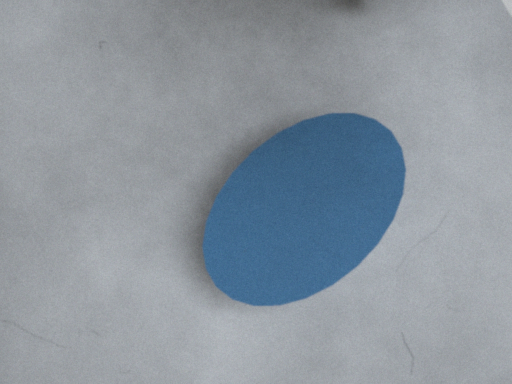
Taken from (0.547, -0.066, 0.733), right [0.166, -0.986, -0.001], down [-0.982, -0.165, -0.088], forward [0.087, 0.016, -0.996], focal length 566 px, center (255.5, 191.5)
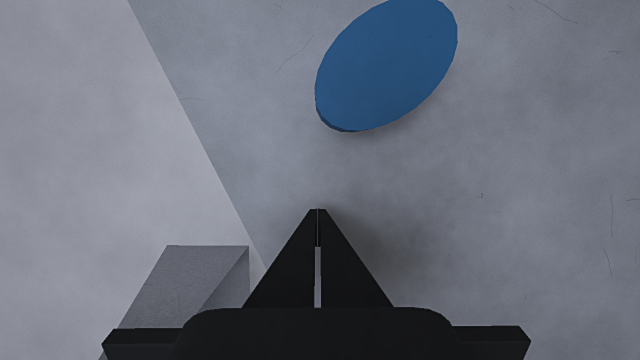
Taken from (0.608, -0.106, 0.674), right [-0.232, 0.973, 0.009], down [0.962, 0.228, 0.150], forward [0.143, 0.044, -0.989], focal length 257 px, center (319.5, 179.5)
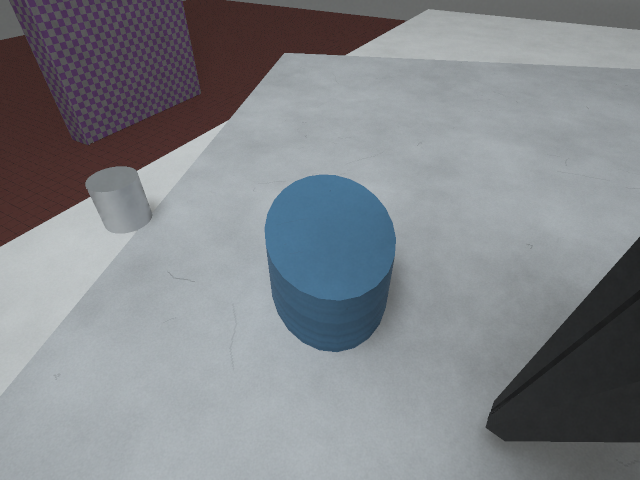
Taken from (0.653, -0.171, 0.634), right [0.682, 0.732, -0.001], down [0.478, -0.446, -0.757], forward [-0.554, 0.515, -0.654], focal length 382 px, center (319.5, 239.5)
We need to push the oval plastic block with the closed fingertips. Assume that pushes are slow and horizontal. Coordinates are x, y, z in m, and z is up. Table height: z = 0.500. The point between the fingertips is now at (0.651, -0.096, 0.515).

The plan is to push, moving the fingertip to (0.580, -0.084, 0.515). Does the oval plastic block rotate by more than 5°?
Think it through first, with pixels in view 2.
The push goes from (317, 212) to (364, 103).
In view 2, it goes mostly up.
The center of mass is at (378, 73).
The push's line passes through the center of mass.
Pushing up, through the center of mass, slides it with almost no turn.
Answer: No.
